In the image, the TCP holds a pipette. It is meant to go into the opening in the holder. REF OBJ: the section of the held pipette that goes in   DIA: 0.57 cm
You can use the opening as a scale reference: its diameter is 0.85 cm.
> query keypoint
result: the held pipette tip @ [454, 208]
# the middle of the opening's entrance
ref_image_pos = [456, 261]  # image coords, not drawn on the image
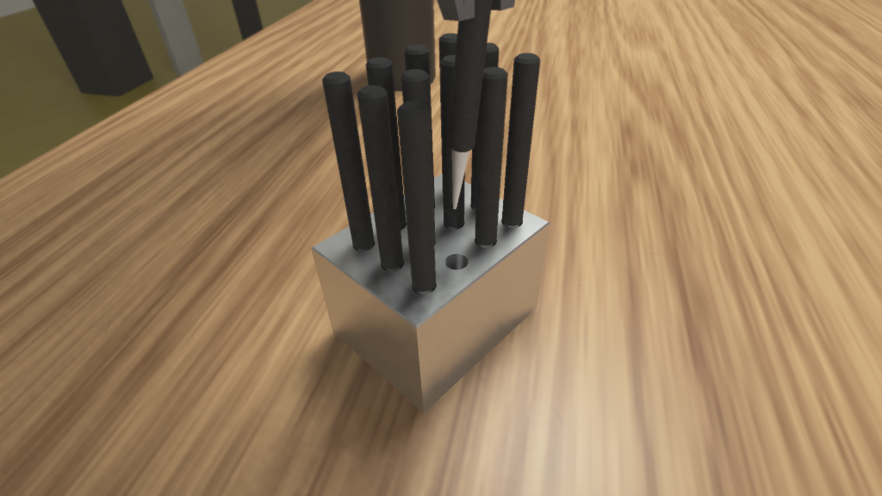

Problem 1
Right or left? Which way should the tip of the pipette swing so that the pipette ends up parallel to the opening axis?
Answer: right
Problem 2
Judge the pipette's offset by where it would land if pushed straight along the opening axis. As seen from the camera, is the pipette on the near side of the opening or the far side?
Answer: far
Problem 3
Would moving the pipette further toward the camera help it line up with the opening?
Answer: Yes
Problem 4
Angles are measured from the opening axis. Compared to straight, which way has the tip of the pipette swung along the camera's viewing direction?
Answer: Toward the camera
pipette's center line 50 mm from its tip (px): [470, 57]
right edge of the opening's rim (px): [468, 261]
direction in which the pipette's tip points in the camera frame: [-0.07, 0.78, 0.62]
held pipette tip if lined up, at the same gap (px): [456, 216]
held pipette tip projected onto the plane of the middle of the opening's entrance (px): [454, 253]
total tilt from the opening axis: 5.4 deg
